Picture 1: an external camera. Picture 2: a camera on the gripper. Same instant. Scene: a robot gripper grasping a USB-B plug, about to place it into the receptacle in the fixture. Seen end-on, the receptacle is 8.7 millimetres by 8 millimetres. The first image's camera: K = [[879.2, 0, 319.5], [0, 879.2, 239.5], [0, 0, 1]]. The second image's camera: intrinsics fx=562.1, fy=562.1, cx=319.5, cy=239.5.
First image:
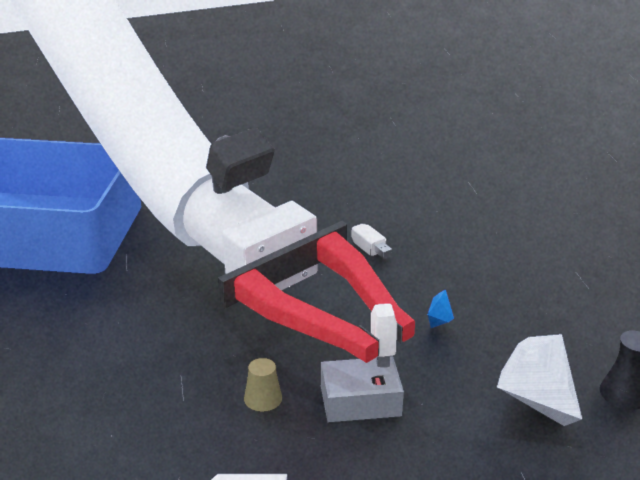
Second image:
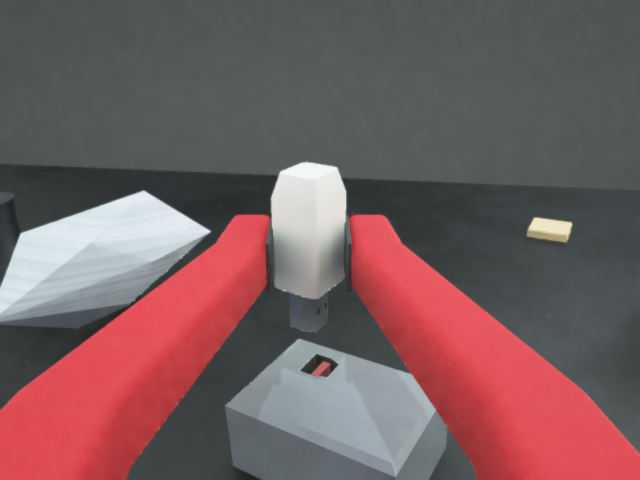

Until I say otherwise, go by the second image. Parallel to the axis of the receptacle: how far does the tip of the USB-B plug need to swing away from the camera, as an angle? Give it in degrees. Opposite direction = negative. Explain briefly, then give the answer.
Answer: If it were straight, the USB-B plug would be seen about 58° from end-on
It's seen about 58° from end-on
Its rear end leans 58 - 58 = 0°
Answer: 0
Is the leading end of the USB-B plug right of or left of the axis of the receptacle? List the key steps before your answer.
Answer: Tip at (310, 323), receptacle at (320, 366)
Gap along the axis ≈ 13.0 mm
Pushed straight in, it lands at (312, 364)
Its miss has a component of 7.8 px left
Scale that way ≈ 3.72 px/mm
Offset = 7.8 / 3.72 = 2.1 mm
Answer: Left
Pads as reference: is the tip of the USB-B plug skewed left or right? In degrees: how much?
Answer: 0°
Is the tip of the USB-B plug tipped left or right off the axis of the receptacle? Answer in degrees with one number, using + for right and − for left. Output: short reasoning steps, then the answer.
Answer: Tip at (310, 323)
30 mm back along its center line: (309, 216)
If it were straight, that would be at (304, 216)
The difference has a component of 5.4 px right
At about 4.19 px/mm, that's 5.4 / 4.19 = 1.3 mm
Its rear end leans asin(1.3 / 30) = 2° that way, so its tip points left
Answer: -2
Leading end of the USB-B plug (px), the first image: (382, 363)
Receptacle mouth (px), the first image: (378, 380)
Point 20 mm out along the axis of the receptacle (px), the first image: (379, 355)
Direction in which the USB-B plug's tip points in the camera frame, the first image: [0.02, 0.83, 0.56]
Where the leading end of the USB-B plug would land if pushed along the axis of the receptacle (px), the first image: (381, 379)
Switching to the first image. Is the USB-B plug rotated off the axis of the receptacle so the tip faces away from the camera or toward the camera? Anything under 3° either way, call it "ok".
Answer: ok
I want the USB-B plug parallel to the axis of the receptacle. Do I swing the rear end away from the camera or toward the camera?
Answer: Away
